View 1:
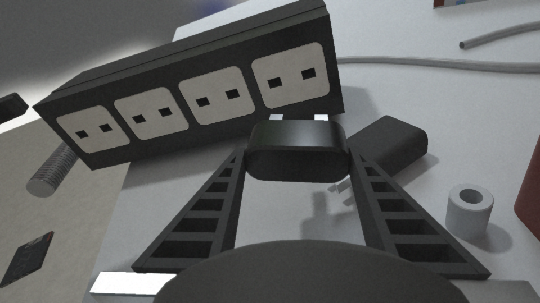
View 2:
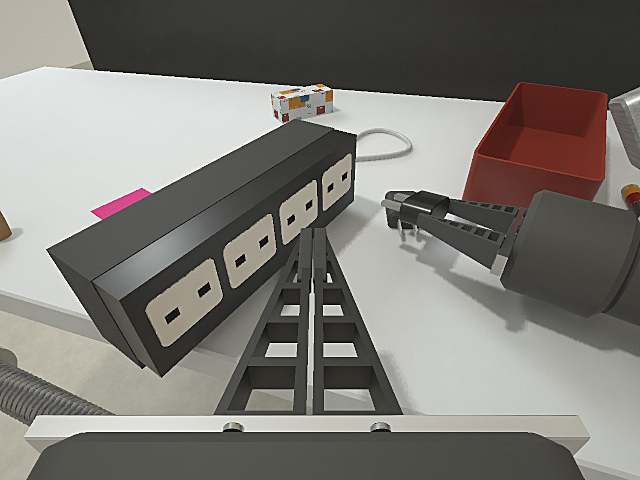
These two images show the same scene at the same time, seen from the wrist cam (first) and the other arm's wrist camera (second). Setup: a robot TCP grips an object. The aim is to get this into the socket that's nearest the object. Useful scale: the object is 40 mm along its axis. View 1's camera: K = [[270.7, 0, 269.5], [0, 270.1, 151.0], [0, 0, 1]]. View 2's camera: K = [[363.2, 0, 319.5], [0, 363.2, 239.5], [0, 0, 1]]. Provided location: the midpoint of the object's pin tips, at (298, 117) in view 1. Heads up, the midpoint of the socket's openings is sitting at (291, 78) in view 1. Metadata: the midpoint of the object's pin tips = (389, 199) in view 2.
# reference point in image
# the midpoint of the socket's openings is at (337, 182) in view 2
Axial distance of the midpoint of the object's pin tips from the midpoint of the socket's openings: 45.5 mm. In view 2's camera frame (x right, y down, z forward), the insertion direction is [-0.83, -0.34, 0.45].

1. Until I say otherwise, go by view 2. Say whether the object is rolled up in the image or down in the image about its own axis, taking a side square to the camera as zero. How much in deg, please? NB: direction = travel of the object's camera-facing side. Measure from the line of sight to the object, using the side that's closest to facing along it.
19 degrees down
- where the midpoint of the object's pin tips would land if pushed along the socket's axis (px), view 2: (339, 183)
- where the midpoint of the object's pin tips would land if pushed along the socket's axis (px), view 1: (296, 80)
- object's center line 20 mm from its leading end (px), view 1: (297, 138)
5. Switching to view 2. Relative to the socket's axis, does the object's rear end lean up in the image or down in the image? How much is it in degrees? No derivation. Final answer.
2 degrees up
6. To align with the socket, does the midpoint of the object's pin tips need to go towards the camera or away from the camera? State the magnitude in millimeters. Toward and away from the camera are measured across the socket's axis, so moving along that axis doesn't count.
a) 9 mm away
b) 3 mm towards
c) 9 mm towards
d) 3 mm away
b
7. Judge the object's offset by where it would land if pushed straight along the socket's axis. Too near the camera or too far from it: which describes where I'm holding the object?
Too far from it.
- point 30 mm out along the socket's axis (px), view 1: (292, 100)
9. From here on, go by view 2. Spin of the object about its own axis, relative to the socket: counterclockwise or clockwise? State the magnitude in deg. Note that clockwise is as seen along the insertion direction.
14 degrees clockwise
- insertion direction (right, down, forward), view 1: [0.05, -0.62, 0.78]
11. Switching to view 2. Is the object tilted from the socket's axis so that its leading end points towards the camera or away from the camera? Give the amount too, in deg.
4 degrees away
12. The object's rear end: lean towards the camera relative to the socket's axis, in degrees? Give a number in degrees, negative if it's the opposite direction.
4
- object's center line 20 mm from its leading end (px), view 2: (413, 205)
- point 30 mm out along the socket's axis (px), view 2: (370, 192)
